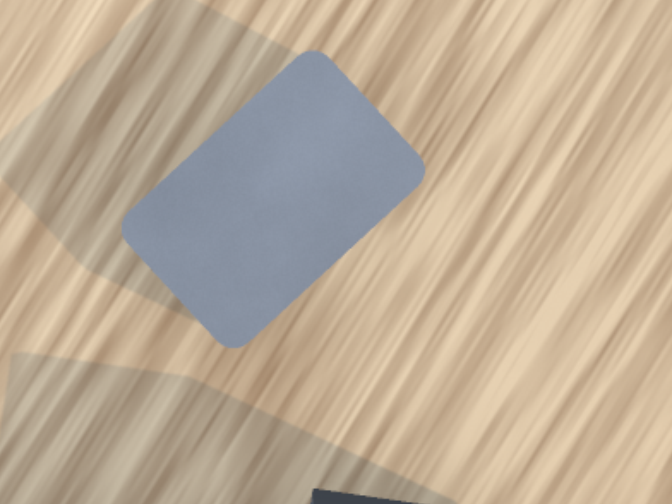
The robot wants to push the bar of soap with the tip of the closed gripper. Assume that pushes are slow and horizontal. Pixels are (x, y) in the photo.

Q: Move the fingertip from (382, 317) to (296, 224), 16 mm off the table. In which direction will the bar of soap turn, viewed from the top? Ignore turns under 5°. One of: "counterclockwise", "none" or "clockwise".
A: none
